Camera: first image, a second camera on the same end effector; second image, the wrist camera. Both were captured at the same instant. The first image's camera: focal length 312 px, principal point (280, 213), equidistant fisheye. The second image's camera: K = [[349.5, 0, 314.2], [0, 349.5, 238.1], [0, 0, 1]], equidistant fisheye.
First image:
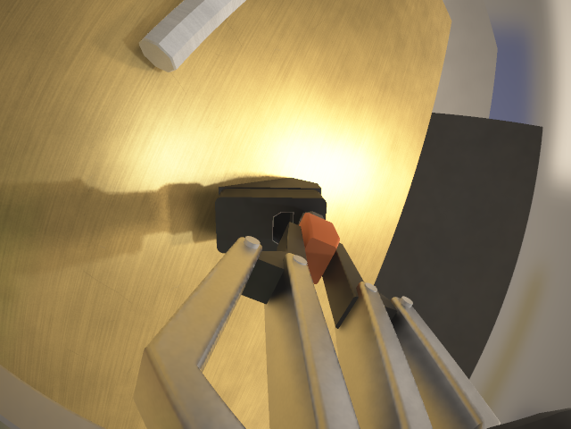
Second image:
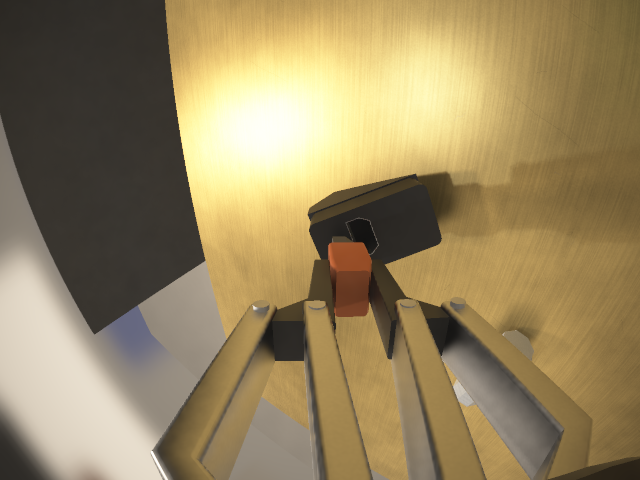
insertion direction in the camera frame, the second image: [0.05, -0.31, 0.95]
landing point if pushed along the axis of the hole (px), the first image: (305, 223)
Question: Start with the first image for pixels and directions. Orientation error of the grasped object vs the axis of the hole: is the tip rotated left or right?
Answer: right
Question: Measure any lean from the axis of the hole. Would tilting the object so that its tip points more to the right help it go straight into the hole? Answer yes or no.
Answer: no
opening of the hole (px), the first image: (282, 229)
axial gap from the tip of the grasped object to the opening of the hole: 5 mm
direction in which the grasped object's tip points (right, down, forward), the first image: [0.01, -0.28, 0.96]
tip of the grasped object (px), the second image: (342, 254)
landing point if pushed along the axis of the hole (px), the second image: (342, 251)
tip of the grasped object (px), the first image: (306, 227)
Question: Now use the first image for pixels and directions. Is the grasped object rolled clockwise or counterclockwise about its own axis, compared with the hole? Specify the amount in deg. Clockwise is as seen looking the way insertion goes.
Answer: clockwise, 22°
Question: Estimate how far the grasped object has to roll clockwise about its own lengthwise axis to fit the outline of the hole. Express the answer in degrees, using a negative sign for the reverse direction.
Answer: -22
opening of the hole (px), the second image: (363, 236)
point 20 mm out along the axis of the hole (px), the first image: (285, 243)
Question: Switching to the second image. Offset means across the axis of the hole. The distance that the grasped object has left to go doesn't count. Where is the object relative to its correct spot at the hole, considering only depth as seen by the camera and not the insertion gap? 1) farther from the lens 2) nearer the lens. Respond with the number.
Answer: 1
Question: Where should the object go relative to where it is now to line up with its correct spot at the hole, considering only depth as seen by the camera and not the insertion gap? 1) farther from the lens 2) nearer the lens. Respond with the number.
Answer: 2
